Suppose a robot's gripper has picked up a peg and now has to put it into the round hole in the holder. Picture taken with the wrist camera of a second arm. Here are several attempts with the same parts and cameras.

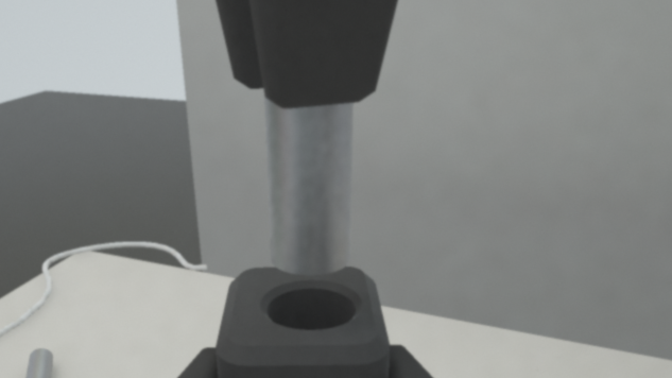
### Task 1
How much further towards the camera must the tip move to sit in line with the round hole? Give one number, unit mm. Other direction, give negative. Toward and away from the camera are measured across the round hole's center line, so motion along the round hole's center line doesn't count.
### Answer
0.0
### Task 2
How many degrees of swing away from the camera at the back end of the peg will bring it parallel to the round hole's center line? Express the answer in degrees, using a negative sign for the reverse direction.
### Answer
0.0
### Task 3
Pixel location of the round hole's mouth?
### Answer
(311, 303)
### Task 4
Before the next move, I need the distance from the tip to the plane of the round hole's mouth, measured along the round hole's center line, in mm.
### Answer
9.5 mm

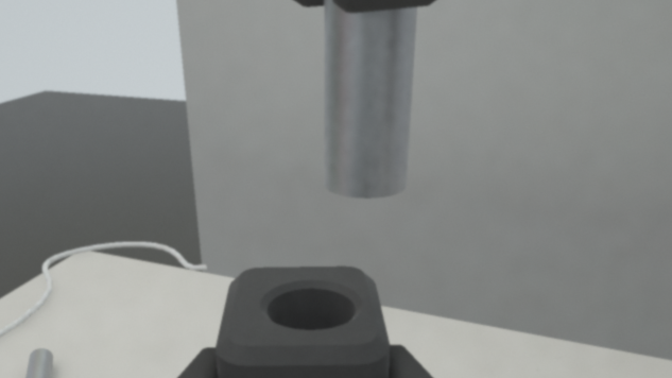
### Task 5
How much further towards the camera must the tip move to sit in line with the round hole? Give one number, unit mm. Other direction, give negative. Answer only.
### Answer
+3.2
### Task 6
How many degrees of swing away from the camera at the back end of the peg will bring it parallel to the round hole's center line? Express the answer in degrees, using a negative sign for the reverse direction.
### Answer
+0.1
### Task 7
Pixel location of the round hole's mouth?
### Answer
(311, 303)
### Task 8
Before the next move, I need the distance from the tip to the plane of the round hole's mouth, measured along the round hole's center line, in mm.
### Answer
22.3 mm

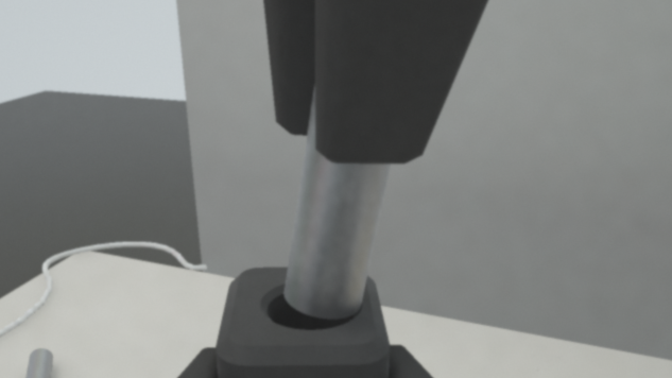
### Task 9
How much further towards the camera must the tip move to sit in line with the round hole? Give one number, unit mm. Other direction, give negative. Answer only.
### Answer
-0.2
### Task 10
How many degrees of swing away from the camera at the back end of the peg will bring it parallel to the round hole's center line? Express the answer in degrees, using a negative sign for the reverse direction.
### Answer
+2.0
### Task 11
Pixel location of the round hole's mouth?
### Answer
(311, 303)
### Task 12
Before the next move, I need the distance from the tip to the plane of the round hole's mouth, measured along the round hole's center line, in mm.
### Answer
1.3 mm

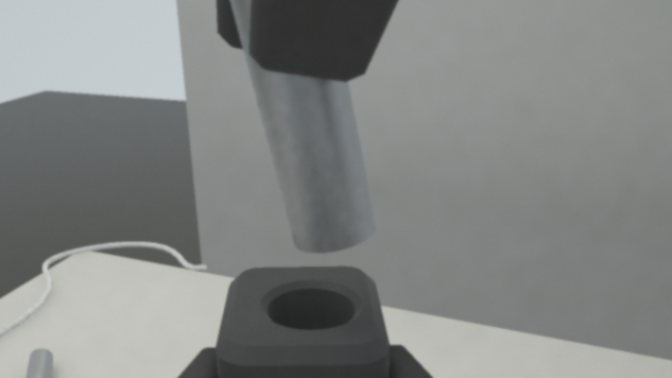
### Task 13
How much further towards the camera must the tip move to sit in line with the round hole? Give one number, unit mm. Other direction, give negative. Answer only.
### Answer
-3.9
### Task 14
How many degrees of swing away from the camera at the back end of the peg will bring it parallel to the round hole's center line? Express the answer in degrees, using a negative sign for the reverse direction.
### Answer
+1.1
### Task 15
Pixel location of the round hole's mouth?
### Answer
(311, 303)
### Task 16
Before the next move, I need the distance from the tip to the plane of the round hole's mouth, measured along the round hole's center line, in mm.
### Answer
15.8 mm

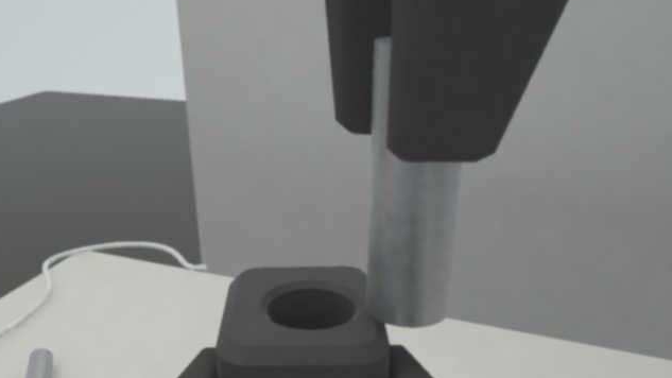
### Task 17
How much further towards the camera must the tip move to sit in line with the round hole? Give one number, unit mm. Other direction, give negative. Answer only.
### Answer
-3.8
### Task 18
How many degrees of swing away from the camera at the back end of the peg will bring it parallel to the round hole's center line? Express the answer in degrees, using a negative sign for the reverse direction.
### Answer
-0.5
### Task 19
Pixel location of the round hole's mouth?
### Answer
(311, 303)
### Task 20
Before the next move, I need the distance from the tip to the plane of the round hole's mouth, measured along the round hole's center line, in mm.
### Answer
2.0 mm

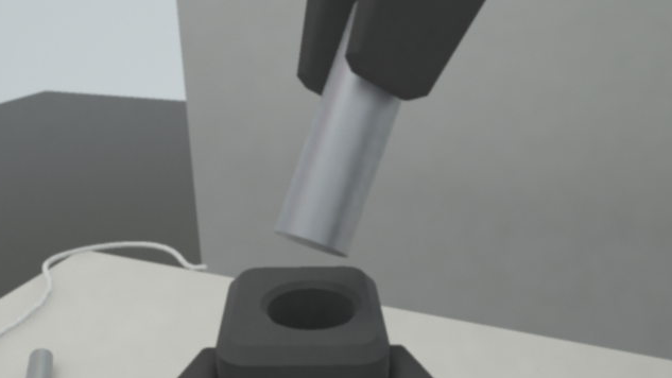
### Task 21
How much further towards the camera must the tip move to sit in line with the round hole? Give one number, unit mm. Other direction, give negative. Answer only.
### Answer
+2.1
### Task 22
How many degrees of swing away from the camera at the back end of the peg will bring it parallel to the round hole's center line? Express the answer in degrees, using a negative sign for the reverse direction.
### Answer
-29.3
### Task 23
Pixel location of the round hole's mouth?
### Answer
(311, 303)
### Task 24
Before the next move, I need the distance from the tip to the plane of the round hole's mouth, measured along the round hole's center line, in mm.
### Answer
11.1 mm

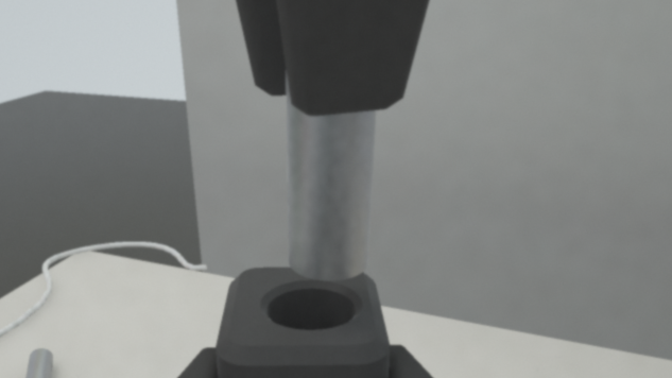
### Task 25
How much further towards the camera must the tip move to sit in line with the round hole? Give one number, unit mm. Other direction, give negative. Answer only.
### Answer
+0.3
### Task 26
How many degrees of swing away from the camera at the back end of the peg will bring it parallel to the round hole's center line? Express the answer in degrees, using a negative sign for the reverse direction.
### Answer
+3.0
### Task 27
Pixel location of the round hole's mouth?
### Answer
(311, 303)
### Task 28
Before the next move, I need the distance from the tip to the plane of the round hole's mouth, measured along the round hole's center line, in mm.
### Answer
8.6 mm
